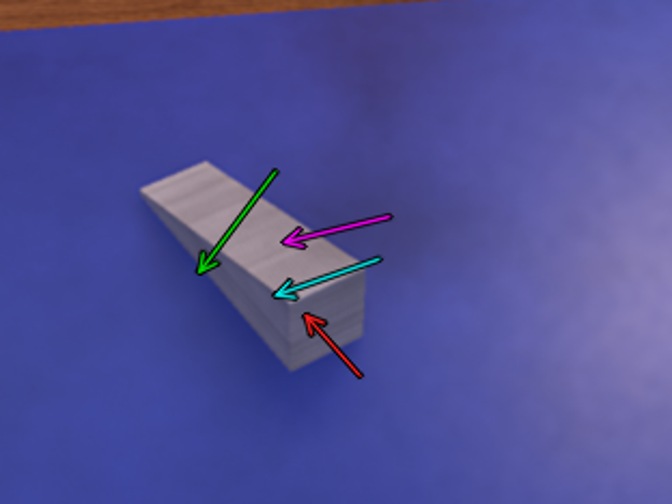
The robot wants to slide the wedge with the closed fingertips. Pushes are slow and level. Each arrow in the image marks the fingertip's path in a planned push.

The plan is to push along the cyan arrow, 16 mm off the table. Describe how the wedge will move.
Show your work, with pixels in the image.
The push goes from (379, 259) to (276, 295).
In the image, it goes mostly left.
The center of mass is at (266, 263). Projected to the push's height, it's at (266, 255).
The push's line passes below the center of mass.
Pushing left, below the center of mass, turns it clockwise.
Answer: It slides, and turns clockwise by about 30° (seen from above).
